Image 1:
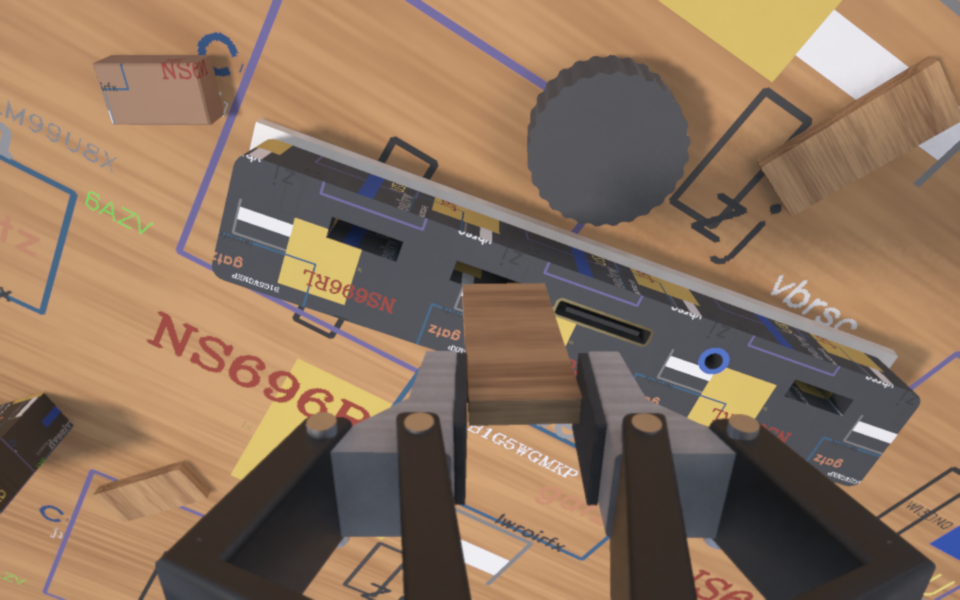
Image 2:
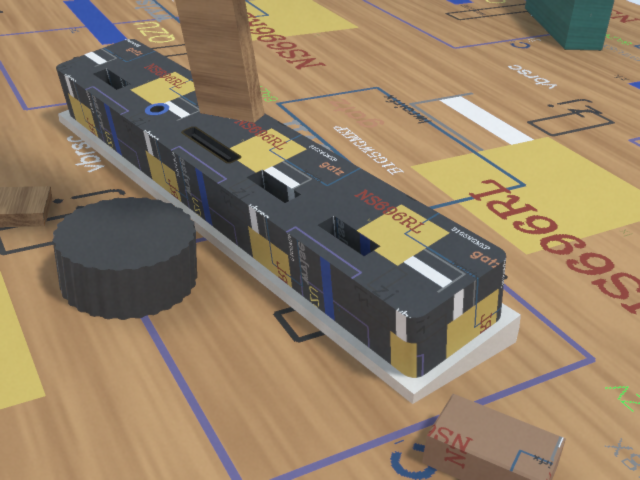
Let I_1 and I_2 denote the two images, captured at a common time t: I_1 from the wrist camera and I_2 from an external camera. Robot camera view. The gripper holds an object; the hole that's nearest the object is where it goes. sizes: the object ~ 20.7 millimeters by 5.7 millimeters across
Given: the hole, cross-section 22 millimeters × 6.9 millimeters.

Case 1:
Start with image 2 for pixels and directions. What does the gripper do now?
Swing the object's tail end 3° closer to the camera, pivoting on its tip. Twist it 20° clockwise, as seen from its tail end. Shift the object 9.8 mm right and 5.7 mm farther from the camera. Then guide it straight in.
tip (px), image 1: (503, 293)
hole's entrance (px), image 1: (486, 282)
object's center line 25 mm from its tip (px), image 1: (512, 341)
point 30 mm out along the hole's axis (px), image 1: (486, 326)
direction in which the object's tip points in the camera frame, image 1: [-0.05, -0.43, 0.90]
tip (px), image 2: (232, 114)
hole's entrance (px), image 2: (273, 185)
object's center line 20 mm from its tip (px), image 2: (220, 52)
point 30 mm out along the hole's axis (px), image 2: (262, 107)
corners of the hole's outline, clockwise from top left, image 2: (246, 177), (262, 169), (301, 194), (284, 203)
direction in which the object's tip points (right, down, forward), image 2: [0.11, 0.81, 0.58]
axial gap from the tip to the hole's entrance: 32.3 mm
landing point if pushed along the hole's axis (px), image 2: (245, 199)
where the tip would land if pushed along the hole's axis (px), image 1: (501, 249)
